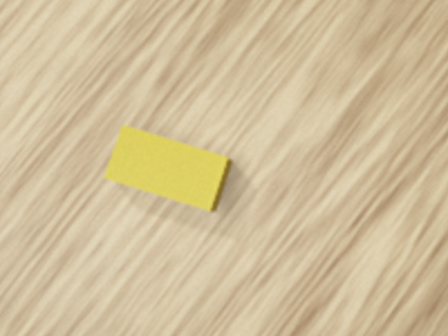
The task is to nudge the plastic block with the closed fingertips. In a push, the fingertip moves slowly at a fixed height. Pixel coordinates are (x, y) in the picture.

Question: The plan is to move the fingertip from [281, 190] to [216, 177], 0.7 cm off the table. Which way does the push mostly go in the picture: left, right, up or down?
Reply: left

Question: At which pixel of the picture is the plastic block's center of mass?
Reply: [170, 169]

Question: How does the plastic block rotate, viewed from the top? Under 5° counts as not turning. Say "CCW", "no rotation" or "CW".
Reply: no rotation
